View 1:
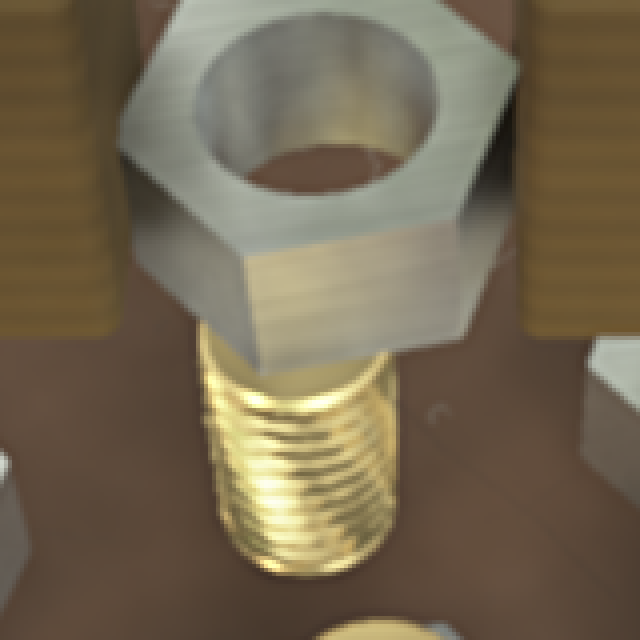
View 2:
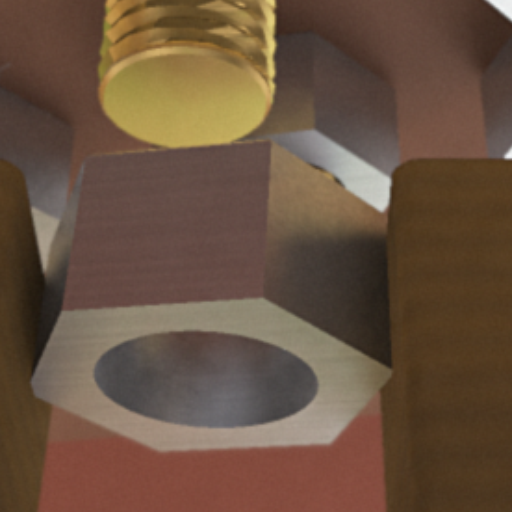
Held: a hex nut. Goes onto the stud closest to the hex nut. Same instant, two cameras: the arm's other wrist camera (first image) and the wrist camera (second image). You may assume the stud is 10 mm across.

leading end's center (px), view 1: (331, 230)
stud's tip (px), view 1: (295, 329)
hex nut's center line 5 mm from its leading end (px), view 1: (322, 156)
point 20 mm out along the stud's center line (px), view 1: (271, 36)
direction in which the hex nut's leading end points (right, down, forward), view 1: [0.04, 0.51, 0.86]
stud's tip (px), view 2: (185, 103)
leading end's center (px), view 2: (218, 228)
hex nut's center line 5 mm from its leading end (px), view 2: (211, 315)
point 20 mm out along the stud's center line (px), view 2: (164, 456)
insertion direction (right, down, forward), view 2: [0.00, -0.77, 0.64]
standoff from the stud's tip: 7.8 mm
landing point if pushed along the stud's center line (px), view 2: (223, 105)
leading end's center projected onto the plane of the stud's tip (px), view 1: (336, 333)

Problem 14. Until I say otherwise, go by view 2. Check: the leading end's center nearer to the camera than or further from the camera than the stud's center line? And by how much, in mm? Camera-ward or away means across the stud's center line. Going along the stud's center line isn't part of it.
further, 0.1 mm

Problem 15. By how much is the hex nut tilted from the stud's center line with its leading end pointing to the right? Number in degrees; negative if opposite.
2

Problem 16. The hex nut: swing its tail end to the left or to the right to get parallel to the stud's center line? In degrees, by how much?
right, 2°

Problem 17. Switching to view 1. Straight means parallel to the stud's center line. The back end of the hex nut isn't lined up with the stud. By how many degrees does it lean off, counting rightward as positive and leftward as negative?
-2°
